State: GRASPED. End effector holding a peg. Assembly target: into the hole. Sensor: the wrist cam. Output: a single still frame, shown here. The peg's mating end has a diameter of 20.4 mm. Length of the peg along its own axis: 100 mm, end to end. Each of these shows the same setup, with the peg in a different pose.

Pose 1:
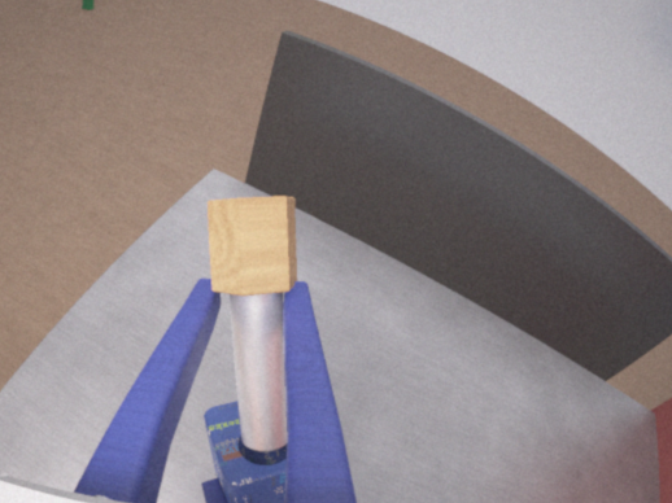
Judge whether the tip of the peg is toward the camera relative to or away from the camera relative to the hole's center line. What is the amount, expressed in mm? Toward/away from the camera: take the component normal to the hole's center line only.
Toward, 3 mm

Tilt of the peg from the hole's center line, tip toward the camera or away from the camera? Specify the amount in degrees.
Toward, 19 degrees

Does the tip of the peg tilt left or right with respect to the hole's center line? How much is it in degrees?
Right, 1 degree

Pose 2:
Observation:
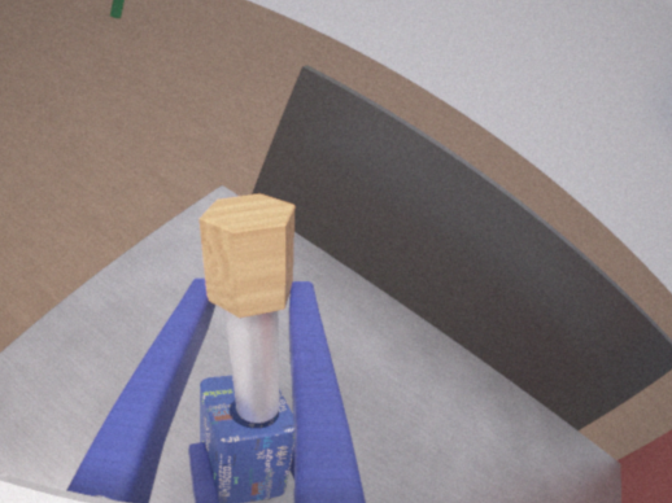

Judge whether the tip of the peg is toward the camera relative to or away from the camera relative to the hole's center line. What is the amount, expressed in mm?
Toward, 2 mm

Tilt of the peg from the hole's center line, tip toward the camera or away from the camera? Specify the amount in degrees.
Away, 9 degrees

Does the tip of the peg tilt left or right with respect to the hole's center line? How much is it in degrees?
Right, 7 degrees

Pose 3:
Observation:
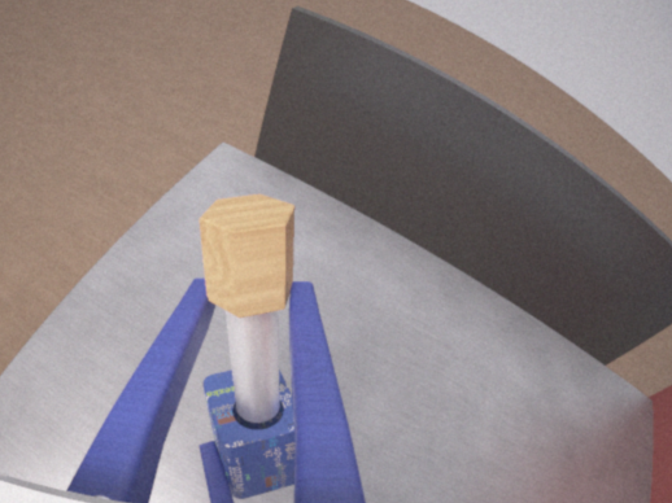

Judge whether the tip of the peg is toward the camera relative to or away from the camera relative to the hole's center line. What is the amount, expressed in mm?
Away, 1 mm

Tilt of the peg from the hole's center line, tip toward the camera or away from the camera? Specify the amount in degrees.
0 degrees

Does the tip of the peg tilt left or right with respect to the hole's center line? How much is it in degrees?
0 degrees

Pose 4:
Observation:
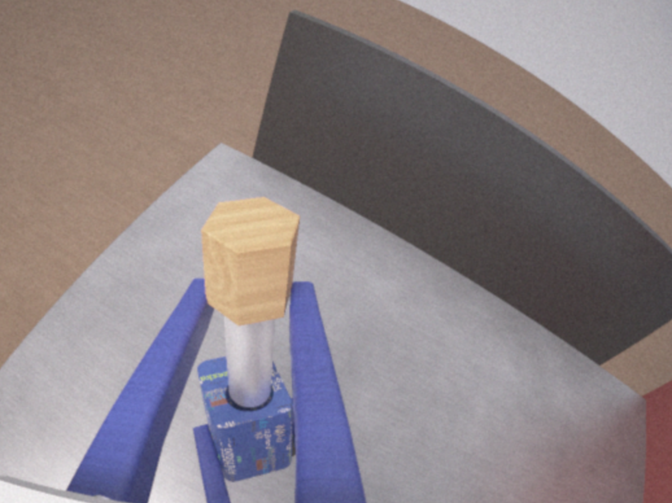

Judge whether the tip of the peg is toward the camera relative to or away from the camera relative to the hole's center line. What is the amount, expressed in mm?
Toward, 1 mm

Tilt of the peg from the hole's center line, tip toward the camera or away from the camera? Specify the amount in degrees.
Away, 10 degrees

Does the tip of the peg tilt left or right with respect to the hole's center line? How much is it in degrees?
Left, 2 degrees

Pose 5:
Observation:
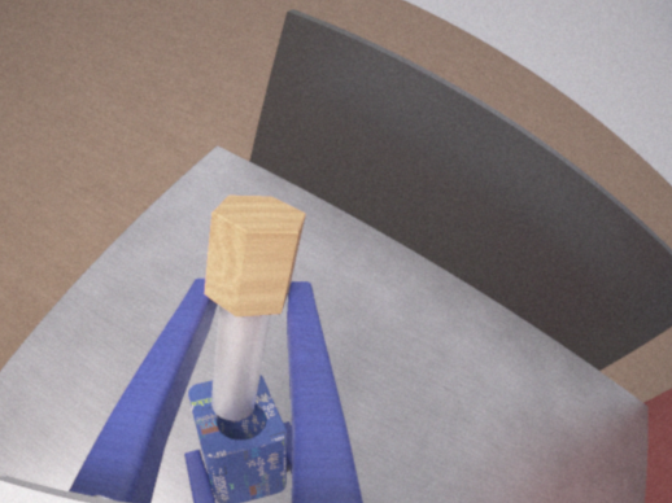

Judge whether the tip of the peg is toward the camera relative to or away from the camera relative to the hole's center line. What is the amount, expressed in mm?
Away, 4 mm

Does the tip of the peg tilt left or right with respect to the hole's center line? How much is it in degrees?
Left, 9 degrees

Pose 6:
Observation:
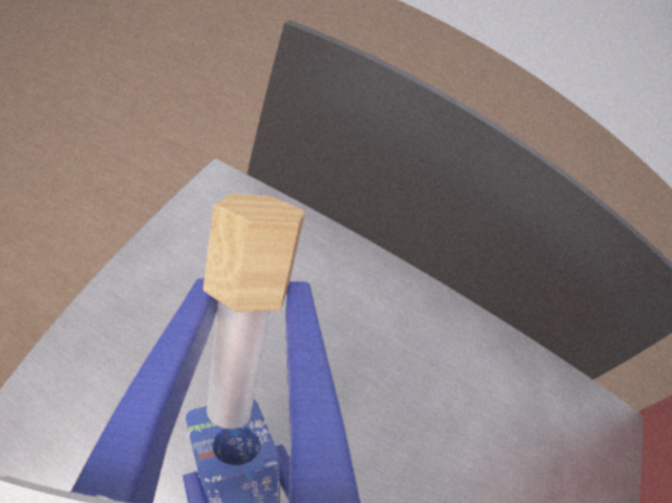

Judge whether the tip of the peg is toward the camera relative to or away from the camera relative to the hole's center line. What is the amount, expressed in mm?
Away, 1 mm

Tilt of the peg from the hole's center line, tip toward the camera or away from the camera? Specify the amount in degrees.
Toward, 3 degrees

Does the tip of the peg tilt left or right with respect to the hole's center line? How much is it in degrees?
Left, 11 degrees
